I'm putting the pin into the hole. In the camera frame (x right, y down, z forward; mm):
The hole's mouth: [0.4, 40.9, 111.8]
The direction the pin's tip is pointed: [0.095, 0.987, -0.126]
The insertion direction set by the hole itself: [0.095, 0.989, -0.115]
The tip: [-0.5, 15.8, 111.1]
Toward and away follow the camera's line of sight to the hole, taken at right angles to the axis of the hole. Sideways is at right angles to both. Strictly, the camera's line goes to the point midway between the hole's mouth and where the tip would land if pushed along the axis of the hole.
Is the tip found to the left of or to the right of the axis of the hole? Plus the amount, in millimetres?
right, 1.5 mm

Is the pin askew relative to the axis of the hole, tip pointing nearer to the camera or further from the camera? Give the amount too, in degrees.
nearer, 1 degree

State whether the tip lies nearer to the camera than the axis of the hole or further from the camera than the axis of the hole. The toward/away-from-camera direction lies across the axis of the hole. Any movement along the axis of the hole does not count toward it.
nearer
